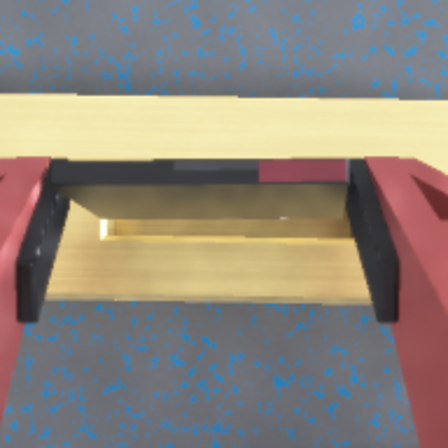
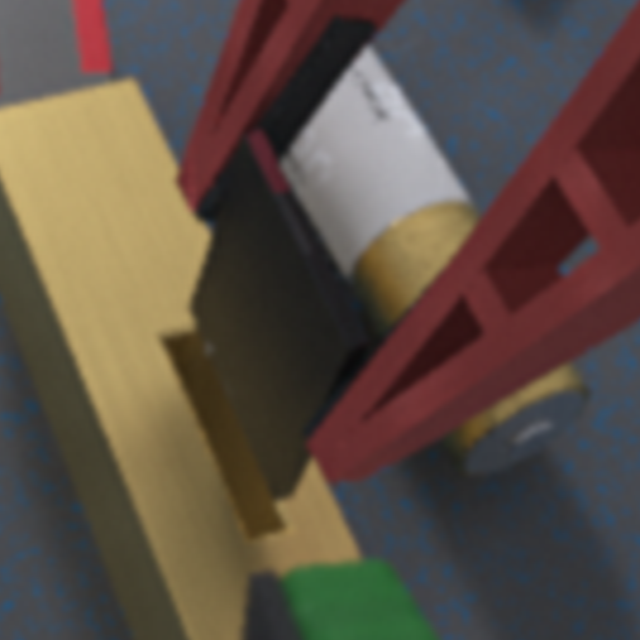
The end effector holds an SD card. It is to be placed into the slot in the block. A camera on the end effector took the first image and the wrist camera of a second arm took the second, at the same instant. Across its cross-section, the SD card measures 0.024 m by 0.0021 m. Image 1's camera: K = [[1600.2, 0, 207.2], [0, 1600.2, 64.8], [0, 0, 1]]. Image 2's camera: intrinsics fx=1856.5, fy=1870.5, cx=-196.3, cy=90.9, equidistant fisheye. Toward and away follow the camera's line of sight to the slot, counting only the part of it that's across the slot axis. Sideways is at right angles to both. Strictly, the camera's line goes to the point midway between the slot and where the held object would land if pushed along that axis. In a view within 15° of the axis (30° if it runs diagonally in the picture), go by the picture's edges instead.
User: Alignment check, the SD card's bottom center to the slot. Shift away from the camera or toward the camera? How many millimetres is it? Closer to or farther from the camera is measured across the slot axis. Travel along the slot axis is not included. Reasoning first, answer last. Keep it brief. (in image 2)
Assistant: Bottom at (238, 401), slot at (223, 429)
Gap along the axis ≈ 7.4 mm
Pushed straight in, it lands at (227, 436)
Its miss has a component of 6.4 px toward the camera
Scale that way ≈ 7.96 px/mm
Offset = 6.4 / 7.96 = 0.8 mm
=> away, 0.8 mm

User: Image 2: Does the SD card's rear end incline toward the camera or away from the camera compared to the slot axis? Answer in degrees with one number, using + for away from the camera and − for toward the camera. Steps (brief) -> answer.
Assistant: Bottom at (238, 401)
30 mm back along its center line: (300, 246)
If it were straight, that would be at (293, 232)
The difference has a component of 10.8 px toward the camera
At about 8.74 px/mm, that's 10.8 / 8.74 = 1.2 mm
Its rear end leans asin(1.2 / 30) = 2° that way, so its bottom points away from the camera
=> -2

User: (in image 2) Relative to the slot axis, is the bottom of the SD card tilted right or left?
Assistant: left

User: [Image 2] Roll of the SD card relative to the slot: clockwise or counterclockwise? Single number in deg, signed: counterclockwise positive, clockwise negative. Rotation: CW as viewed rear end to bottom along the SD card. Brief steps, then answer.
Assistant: Across its bottom, its midline runs from (229, 404) to (247, 398)
Matched to the slot, that would run from (229, 404) to (248, 398)
So it's rolled about 1° counterclockwise
=> 1
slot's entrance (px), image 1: (232, 215)
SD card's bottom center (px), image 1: (221, 208)
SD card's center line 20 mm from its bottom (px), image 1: (208, 187)
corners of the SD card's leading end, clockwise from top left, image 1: (102, 199), (342, 197), (342, 218), (102, 220)
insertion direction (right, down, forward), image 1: [0.02, 0.18, 0.98]
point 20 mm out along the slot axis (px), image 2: (256, 328)
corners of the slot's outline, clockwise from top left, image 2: (162, 335), (198, 326), (288, 527), (250, 538)
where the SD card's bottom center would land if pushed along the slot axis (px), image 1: (222, 215)

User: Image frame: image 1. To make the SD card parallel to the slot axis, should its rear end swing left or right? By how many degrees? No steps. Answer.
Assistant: right, 3°

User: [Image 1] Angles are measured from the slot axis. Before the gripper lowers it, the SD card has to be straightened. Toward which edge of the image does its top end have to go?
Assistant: Right

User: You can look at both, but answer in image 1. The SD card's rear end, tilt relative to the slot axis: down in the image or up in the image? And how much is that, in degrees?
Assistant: 0°

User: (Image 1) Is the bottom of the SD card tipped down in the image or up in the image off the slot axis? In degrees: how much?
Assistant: 0°
